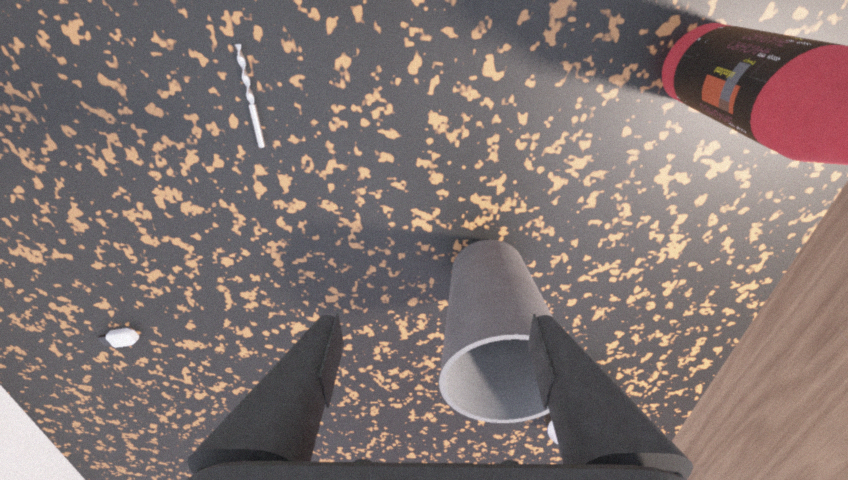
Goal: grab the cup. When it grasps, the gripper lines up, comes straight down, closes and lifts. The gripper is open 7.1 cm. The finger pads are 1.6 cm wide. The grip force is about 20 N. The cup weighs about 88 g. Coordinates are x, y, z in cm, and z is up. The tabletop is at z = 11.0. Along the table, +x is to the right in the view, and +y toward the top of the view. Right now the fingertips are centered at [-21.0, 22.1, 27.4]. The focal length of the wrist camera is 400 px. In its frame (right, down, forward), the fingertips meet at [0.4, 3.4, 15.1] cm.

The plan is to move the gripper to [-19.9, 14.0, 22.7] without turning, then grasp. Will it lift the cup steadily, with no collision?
No
